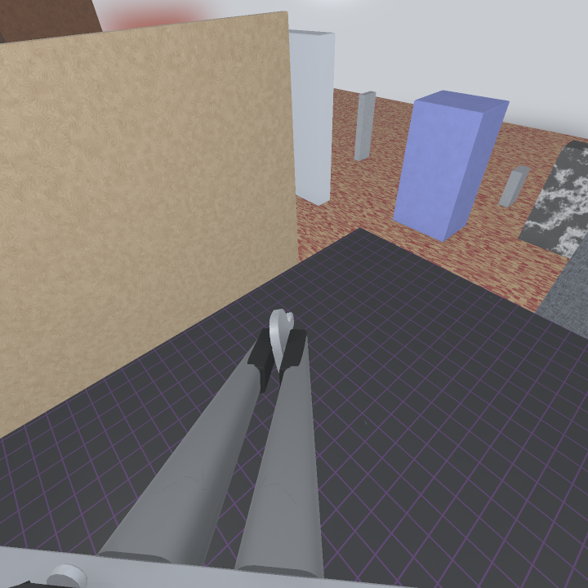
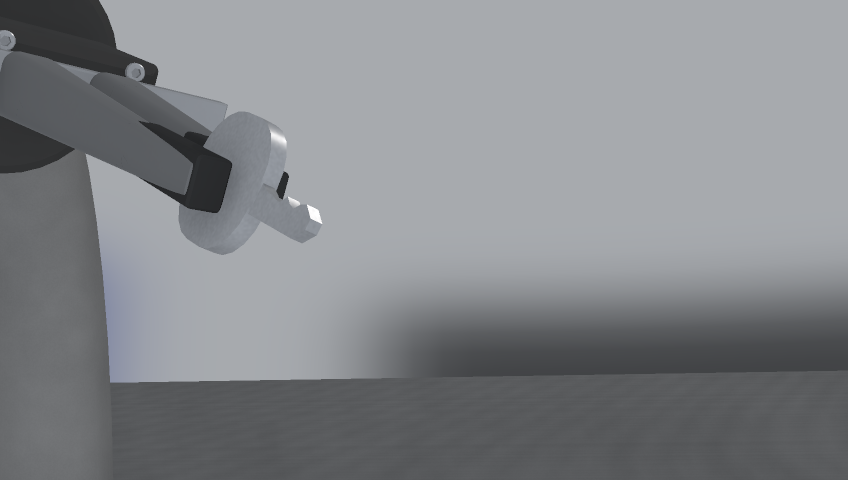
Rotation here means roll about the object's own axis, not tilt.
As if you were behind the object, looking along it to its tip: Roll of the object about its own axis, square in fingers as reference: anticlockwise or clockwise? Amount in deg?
12 degrees anticlockwise
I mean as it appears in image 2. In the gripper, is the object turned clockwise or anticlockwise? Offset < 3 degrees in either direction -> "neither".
Clockwise
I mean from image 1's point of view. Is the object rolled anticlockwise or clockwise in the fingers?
Anticlockwise
